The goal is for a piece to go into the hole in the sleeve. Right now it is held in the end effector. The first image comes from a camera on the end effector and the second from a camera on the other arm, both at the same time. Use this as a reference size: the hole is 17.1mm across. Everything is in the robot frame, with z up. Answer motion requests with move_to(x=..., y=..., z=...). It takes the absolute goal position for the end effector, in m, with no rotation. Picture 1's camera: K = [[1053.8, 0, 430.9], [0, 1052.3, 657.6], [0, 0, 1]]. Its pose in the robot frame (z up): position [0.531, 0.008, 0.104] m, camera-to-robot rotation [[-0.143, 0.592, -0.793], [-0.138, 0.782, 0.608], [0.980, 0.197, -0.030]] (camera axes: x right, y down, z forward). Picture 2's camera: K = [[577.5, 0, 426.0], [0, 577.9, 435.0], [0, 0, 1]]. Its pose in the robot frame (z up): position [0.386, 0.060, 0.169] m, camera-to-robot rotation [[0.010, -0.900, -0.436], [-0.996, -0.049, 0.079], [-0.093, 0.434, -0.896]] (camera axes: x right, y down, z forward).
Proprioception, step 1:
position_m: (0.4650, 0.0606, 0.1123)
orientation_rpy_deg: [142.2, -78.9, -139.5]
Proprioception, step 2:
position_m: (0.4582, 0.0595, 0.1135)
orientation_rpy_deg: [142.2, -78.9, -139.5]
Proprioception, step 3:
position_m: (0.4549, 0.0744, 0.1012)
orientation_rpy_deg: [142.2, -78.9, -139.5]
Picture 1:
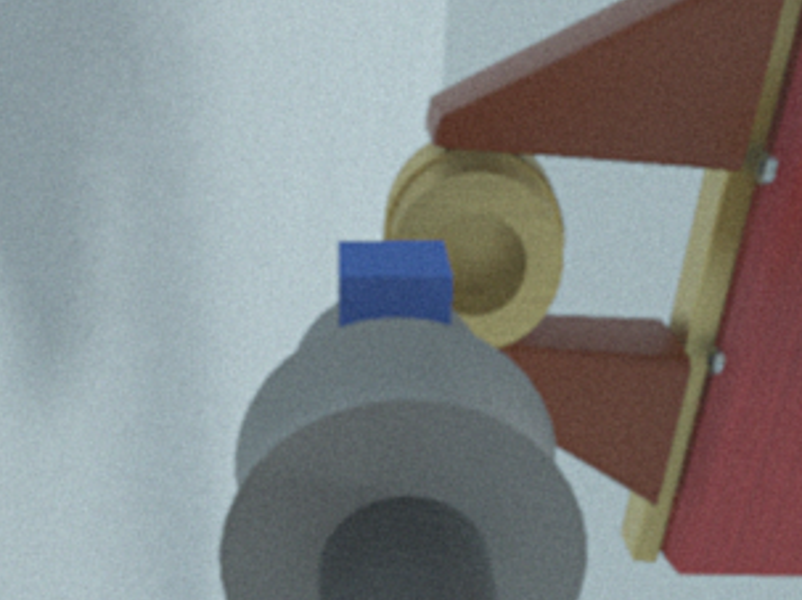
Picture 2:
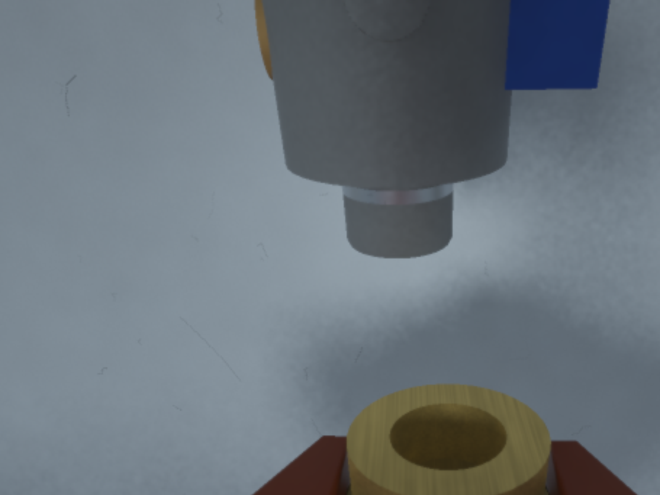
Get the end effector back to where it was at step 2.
move_to(x=0.4582, y=0.0595, z=0.1135)

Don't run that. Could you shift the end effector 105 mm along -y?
move_to(x=0.4549, y=-0.0306, z=0.1012)
